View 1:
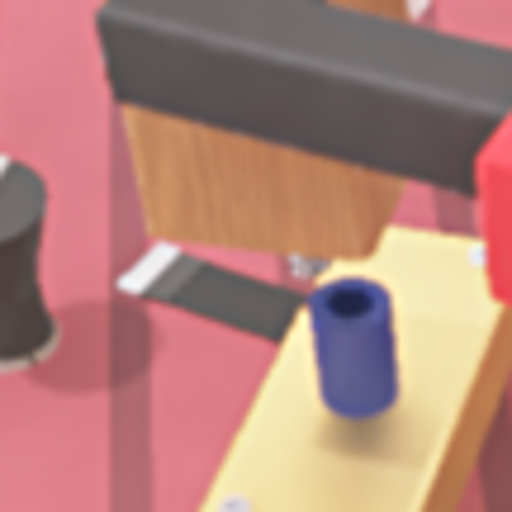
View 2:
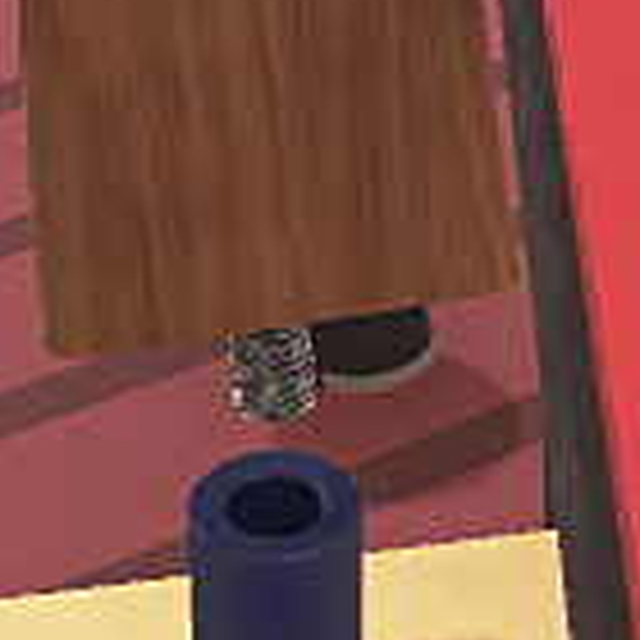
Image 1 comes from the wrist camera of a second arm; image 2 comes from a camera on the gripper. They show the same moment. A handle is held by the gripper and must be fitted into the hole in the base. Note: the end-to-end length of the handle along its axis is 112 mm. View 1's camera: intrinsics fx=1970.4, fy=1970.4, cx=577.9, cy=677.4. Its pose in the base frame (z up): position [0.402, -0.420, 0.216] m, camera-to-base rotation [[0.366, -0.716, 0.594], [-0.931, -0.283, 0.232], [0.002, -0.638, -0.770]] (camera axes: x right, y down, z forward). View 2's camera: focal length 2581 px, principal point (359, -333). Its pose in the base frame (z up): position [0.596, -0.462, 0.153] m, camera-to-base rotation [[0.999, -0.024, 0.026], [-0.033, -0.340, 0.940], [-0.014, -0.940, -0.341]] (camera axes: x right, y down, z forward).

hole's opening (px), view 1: (349, 300)
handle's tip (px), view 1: (313, 265)
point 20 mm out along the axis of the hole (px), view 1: (336, 183)
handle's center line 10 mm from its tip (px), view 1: (301, 208)
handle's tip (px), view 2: (275, 400)
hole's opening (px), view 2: (273, 501)
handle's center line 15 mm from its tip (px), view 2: (258, 217)
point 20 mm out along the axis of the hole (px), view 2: (266, 258)
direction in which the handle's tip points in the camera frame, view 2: [0.07, 0.95, 0.31]
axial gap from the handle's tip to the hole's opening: 4.5 mm
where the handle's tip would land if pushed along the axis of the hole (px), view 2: (277, 453)
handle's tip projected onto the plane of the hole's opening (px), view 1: (316, 290)
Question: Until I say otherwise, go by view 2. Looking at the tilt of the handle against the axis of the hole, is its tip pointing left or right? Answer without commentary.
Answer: right
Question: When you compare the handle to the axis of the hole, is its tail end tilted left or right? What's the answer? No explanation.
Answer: left
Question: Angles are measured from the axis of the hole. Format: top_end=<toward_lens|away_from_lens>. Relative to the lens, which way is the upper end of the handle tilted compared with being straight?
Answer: top_end=away_from_lens
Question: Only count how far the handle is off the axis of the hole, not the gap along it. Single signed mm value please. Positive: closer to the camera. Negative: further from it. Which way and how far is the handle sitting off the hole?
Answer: -5.4
